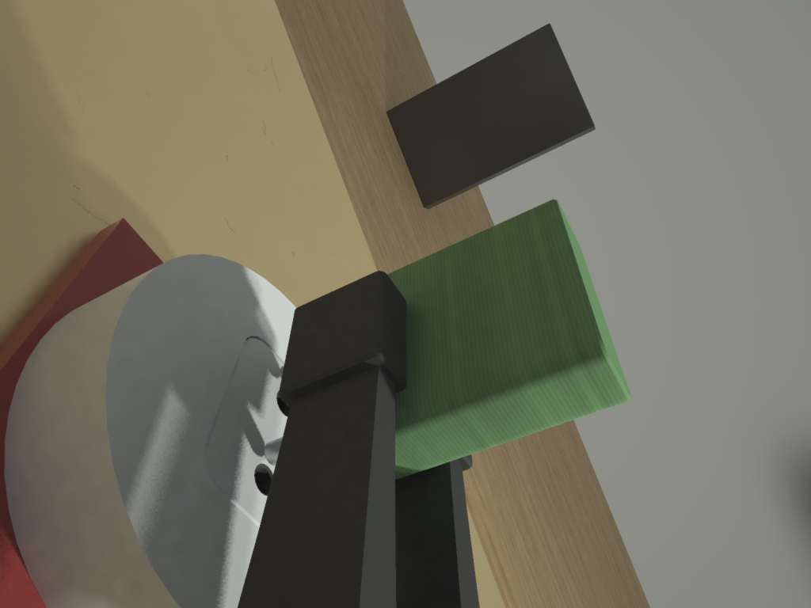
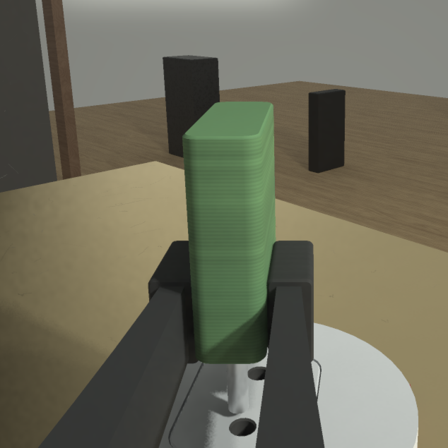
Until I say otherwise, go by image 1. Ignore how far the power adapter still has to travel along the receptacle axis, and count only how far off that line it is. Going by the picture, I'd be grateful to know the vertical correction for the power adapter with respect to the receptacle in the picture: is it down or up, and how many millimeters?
Down, 4.3 mm

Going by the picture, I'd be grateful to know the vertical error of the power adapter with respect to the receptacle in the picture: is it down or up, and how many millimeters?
Up, 4.3 mm

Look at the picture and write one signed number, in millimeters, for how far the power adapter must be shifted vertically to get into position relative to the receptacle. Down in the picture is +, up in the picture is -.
+4.3 mm

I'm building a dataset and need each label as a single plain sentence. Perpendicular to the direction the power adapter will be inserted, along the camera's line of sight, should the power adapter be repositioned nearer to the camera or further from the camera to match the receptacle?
It should be repositioned nearer to the camera.

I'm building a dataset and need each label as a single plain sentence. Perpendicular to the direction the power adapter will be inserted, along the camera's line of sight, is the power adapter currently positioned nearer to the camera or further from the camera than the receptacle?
It is positioned further from the camera.

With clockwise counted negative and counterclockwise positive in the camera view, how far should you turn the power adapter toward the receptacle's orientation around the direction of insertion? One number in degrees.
-5°

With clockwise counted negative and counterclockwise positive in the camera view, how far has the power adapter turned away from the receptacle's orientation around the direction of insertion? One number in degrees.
+5°
